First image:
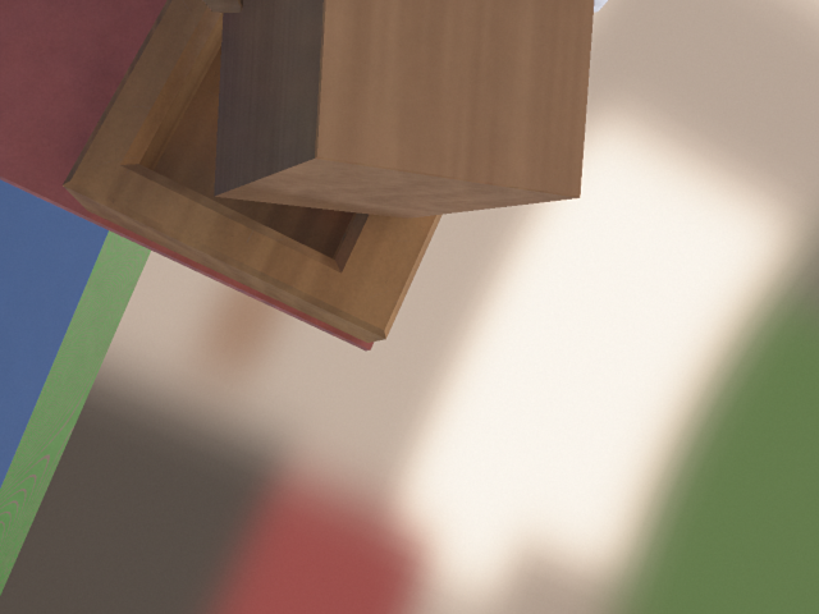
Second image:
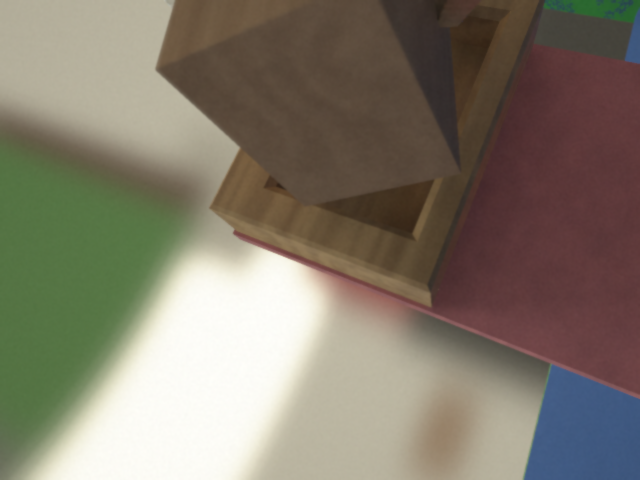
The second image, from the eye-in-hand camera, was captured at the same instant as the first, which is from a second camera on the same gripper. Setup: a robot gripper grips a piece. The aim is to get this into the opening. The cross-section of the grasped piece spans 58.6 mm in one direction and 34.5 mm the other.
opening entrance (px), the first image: (315, 62)
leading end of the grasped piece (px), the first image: (327, 32)
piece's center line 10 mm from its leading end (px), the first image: (351, 13)
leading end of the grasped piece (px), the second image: (378, 84)
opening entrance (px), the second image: (387, 99)
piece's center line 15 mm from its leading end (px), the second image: (351, 37)
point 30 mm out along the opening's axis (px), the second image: (371, 10)
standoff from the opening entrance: 8.5 mm
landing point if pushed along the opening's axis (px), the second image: (382, 104)
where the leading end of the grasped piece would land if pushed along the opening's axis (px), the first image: (321, 55)
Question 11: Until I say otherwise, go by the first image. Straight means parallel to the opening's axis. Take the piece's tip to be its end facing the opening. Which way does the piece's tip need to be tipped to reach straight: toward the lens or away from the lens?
Toward the lens, by 5°.
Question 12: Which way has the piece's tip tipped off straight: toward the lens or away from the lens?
Away from the lens, by 5°.
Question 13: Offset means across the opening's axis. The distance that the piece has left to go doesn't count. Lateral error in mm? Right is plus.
0.9 mm
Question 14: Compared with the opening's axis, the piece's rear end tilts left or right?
right
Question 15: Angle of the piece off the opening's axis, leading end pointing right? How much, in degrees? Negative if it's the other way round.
-16
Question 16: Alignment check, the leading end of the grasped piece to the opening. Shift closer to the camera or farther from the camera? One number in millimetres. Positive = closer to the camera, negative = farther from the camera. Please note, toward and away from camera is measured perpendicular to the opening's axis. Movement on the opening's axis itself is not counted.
1.6
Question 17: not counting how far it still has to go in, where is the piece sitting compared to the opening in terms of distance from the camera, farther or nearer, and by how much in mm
farther, 1.6 mm
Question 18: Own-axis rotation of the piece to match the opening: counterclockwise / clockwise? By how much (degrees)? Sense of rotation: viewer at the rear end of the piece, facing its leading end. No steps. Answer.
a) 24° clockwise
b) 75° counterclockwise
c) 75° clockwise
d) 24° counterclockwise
a
